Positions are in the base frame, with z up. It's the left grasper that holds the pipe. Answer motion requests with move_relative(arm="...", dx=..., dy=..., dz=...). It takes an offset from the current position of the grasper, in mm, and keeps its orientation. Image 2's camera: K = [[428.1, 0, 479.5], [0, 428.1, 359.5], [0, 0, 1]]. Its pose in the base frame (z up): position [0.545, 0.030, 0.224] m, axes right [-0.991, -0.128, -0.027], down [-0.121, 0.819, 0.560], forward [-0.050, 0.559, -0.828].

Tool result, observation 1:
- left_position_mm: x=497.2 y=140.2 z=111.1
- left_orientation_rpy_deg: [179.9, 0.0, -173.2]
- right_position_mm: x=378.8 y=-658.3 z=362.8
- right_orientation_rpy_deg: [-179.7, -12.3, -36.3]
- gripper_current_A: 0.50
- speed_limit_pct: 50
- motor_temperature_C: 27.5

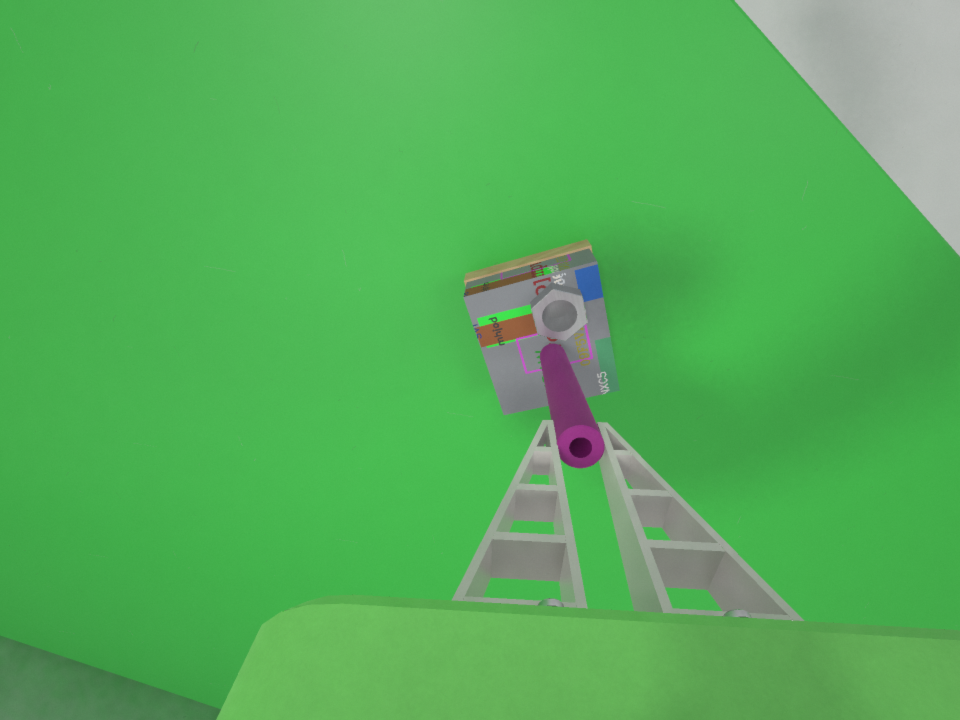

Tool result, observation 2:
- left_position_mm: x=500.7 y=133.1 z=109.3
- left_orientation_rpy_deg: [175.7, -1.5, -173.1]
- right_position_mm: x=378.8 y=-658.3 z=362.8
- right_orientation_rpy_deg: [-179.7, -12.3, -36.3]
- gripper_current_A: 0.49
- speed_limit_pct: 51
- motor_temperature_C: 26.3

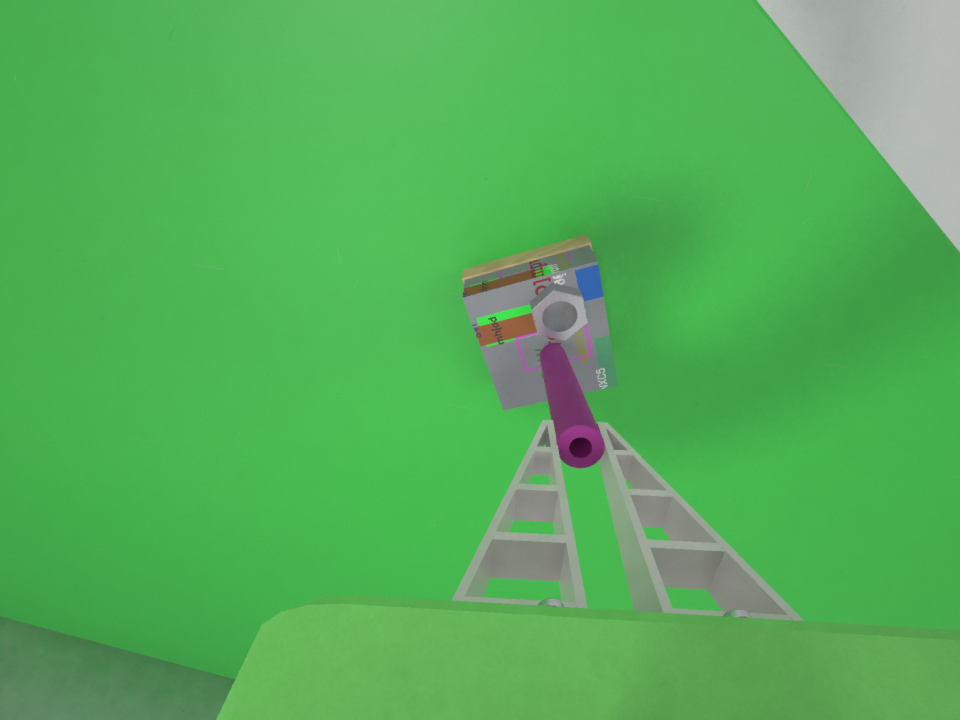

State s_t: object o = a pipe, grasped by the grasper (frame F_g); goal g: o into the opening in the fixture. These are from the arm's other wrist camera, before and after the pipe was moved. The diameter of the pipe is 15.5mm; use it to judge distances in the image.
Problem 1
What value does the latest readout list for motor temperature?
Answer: 26.3 C
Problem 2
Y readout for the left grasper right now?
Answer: 133.1
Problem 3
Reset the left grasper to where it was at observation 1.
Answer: move_relative(arm="left", dx=-3.5, dy=7.1, dz=1.8)
